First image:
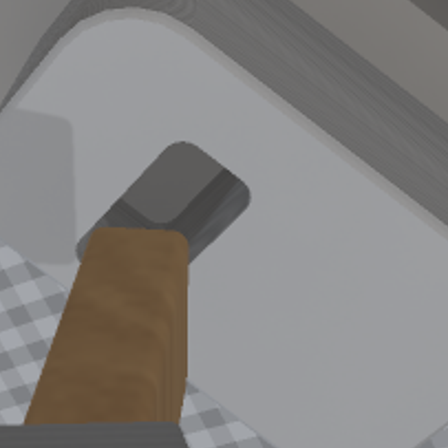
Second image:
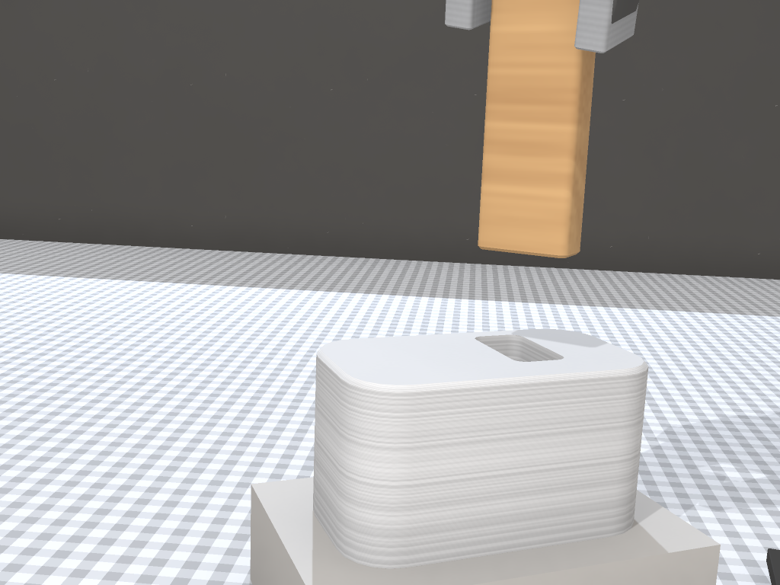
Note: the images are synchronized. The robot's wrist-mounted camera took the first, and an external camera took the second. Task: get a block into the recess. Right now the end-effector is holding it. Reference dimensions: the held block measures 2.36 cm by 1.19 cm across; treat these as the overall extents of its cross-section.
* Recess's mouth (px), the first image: [160, 225]
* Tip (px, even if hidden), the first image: [139, 309]
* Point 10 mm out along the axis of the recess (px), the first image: [151, 259]
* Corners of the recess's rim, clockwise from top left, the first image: [180, 132], [260, 194], [142, 310], [67, 253]
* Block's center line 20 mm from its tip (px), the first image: [115, 402]
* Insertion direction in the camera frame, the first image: [0.29, -0.46, 0.84]
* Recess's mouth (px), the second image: [517, 347]
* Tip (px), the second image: [528, 251]
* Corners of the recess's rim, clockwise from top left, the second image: [471, 336], [518, 334], [568, 359], [517, 362]
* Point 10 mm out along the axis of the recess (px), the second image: [520, 309]
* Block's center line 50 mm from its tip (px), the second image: [542, 43]
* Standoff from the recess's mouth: 25.0 mm
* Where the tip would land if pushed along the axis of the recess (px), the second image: [521, 348]
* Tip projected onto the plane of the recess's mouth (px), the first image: [163, 218]
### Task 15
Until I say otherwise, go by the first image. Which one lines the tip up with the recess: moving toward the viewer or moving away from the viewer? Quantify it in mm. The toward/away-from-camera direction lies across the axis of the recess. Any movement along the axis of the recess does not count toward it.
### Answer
Away, 1.3 mm
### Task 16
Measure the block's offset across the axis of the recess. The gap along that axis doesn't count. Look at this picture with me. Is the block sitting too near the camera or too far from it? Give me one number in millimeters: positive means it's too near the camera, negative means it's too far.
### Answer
+1.3 mm
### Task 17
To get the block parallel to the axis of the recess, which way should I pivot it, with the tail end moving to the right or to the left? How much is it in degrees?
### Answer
0 degrees
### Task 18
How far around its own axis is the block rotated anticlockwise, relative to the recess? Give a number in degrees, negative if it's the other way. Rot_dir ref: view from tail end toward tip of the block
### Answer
+39
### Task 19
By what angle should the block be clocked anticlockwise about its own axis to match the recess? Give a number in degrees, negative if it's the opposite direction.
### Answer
-39
